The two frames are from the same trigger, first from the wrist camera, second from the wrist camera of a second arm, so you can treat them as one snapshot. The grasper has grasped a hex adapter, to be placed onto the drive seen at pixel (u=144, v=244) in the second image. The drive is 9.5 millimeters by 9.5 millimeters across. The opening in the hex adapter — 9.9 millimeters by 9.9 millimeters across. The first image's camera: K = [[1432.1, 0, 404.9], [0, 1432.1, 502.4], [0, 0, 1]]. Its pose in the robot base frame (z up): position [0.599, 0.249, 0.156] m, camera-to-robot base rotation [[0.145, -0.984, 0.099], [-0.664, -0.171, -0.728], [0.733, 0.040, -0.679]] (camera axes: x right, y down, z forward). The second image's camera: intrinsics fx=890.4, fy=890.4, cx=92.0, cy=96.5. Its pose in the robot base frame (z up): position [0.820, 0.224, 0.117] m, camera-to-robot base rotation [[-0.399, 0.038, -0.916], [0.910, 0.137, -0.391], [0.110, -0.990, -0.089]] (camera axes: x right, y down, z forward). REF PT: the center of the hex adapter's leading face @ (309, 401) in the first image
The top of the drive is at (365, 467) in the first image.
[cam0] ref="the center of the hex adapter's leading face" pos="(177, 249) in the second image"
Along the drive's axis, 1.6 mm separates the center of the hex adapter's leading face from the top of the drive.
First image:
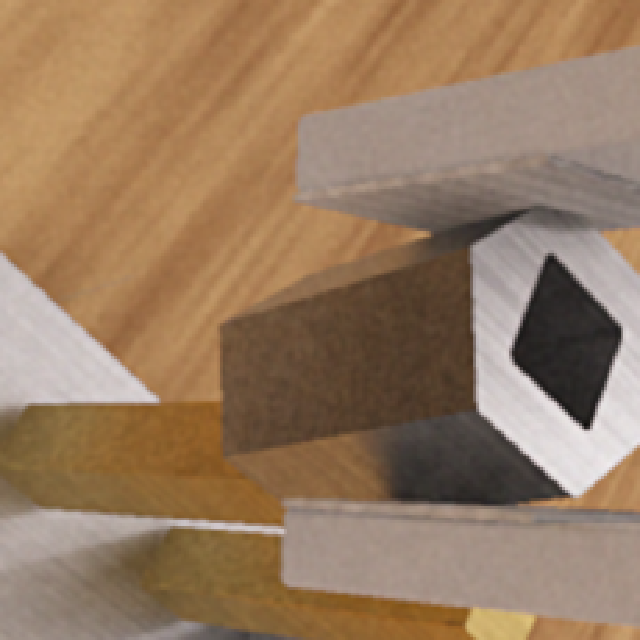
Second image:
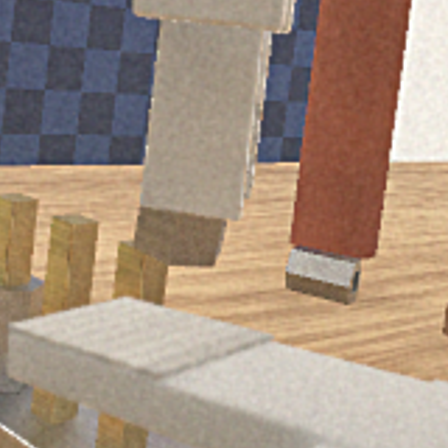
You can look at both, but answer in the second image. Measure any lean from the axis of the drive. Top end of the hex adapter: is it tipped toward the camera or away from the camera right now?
toward
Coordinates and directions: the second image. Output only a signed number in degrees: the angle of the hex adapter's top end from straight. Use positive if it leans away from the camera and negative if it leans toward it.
-8
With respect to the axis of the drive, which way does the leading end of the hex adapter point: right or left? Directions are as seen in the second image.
Left
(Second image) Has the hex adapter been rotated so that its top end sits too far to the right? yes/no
yes
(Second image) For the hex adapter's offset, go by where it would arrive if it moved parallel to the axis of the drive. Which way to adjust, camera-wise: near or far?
Far.
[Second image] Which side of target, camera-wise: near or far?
Near.
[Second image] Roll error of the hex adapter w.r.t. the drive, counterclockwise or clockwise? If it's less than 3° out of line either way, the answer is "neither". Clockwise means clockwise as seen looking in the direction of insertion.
neither
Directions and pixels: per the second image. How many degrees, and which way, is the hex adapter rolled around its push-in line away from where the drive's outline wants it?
2° counterclockwise.
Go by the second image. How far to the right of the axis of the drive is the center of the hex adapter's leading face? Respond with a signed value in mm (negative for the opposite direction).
7.9
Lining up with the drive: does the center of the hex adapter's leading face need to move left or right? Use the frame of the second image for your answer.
Left
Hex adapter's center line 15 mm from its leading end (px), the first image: (427, 374)
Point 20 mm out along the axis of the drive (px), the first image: (535, 473)
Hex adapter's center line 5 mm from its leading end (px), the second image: (180, 230)
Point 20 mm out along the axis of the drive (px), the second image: (154, 164)
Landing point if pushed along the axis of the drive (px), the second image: (176, 256)
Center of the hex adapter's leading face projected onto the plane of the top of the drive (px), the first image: (297, 401)
